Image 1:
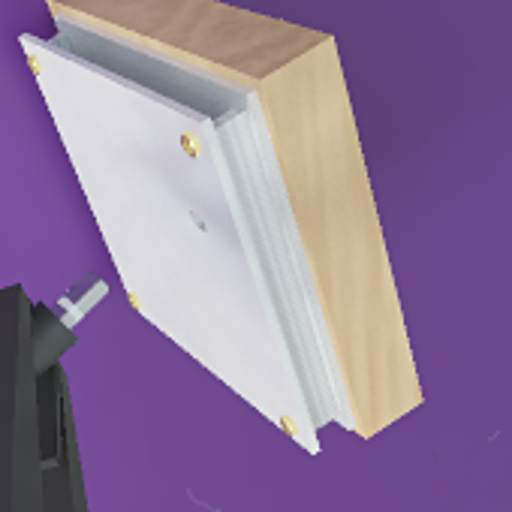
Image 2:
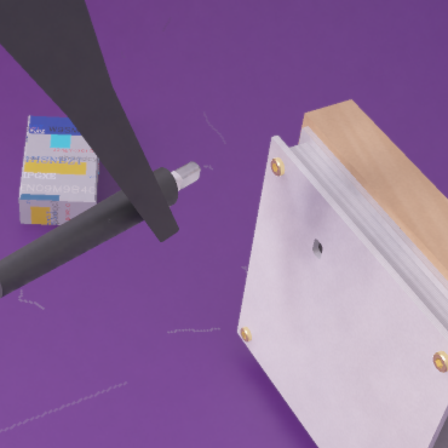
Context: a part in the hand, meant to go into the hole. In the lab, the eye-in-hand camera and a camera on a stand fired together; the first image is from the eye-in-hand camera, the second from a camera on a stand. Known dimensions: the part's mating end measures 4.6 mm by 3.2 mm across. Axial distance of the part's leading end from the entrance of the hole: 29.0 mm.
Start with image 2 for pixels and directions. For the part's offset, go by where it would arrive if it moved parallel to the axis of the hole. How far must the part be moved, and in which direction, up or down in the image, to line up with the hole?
27.7 mm down
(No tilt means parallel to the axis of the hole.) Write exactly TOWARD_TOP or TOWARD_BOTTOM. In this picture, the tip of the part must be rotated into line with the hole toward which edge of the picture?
TOWARD_BOTTOM
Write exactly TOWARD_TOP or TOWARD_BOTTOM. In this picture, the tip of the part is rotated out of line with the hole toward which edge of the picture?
TOWARD_TOP
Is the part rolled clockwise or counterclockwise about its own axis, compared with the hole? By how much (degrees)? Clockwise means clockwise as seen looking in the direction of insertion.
Unclear from this view: probably between 9° clockwise and 20° counterclockwise. A closer look or another angle would help.
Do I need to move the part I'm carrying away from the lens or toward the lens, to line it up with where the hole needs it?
I need to move it away from the lens.
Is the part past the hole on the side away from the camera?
No
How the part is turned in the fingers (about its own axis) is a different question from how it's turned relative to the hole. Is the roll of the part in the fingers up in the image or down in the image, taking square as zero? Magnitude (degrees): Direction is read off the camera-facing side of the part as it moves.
Unclear from this view: somewhere between 21° up and 8° down. I'd look again from closer, or from another side.
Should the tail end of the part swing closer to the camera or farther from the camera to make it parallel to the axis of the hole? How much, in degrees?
10° farther
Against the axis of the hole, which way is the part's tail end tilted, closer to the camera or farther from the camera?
Closer
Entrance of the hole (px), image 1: x=198, y=221
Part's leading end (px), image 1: x=100, y=279
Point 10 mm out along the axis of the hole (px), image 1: x=155, y=248
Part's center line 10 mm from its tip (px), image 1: x=56, y=322
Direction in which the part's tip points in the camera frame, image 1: [0.72, -0.70, -0.01]
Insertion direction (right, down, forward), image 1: [0.84, -0.53, 0.13]
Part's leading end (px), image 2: x=195, y=169
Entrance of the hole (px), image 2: x=317, y=249
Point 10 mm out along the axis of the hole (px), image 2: x=284, y=260
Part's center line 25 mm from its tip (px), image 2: x=114, y=215
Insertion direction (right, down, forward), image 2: [0.87, -0.31, 0.39]
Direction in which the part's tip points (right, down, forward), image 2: [0.72, -0.47, 0.52]
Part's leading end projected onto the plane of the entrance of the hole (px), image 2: x=298, y=138
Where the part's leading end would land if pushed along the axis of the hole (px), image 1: x=244, y=190
